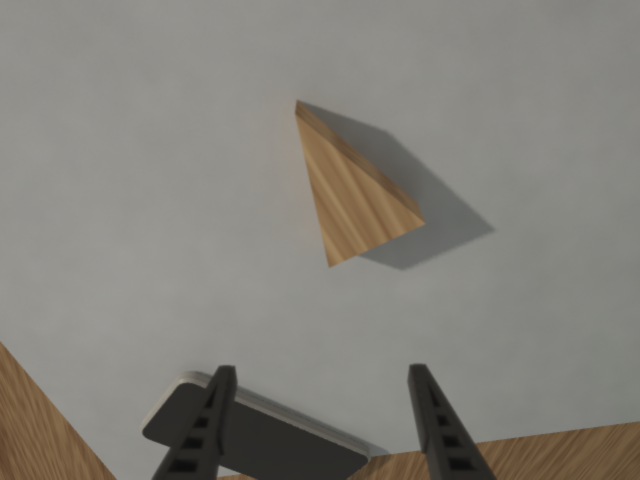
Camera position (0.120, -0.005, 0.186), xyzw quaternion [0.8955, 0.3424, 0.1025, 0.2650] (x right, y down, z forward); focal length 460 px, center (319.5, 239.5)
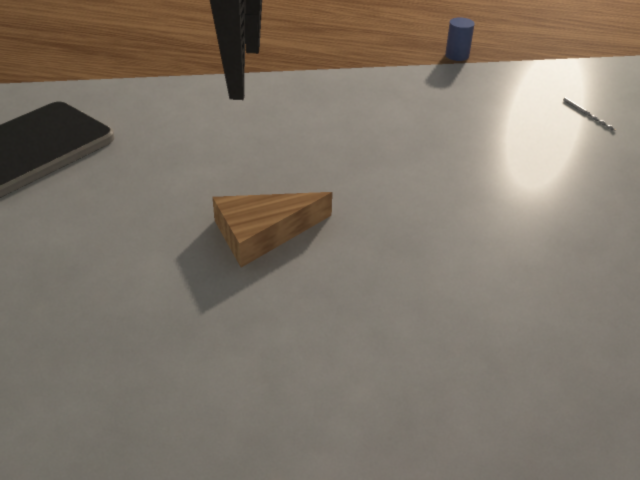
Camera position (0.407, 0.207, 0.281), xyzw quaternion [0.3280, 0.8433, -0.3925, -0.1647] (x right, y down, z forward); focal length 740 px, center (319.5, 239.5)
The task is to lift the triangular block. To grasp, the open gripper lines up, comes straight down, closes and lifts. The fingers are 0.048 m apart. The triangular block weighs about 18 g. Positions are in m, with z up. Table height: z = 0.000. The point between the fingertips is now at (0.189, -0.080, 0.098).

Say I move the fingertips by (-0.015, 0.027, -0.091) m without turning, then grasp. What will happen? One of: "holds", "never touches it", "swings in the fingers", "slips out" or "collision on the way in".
holds

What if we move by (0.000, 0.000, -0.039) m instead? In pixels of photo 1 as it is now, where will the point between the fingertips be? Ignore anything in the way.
(321, 286)

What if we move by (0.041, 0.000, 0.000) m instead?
(419, 432)
